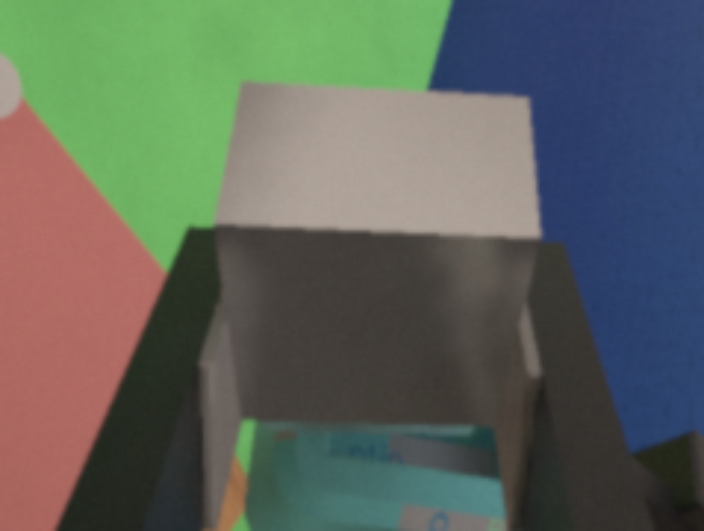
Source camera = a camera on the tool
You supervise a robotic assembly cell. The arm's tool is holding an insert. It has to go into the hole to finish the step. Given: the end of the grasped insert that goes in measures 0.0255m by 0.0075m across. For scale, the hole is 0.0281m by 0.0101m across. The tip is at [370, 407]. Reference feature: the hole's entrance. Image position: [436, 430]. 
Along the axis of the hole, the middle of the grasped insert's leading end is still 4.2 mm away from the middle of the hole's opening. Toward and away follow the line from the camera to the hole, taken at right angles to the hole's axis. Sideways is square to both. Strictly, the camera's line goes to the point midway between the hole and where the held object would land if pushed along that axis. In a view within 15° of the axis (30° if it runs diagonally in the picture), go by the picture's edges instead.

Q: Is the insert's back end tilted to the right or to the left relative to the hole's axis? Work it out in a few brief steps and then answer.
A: Tip at [370, 407]
30 mm back along its center line: [377, 263]
If it were straight, that would be at [461, 279]
The difference has a component of 73.8 px to the left
At about 9.46 px/mm, that's 73.8 / 9.46 = 7.8 mm
Its back end leans asin(7.8 / 30) = 15° that way, so its tip points to the right
Answer: Left
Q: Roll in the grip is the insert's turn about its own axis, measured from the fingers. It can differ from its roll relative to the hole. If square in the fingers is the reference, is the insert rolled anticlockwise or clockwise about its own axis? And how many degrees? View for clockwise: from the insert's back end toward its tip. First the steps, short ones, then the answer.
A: Across its tip, its midline runs from [273, 404] to [465, 409]
Square in the fingers, that would run from [273, 404] to [465, 409]
So it's rolled about 0°
Answer: 0°
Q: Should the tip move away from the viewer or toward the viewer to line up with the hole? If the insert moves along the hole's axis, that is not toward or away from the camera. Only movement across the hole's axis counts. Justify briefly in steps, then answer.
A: Tip at [370, 407], hole at [436, 430]
Gap along the axis ≈ 4.2 mm
Pushed straight in, it lands at [360, 421]
Its miss has a component of 41.1 px toward the viewer
Scale that way ≈ 6.63 px/mm
Offset = 41.1 / 6.63 = 6.2 mm
Answer: Away
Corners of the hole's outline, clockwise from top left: [337, 377], [529, 413], [533, 482], [331, 449]
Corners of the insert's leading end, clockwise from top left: [276, 379], [465, 385], [466, 435], [270, 430]
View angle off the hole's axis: 34°
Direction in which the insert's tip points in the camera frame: [-0.11, 0.67, 0.73]
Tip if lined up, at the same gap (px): [447, 416]
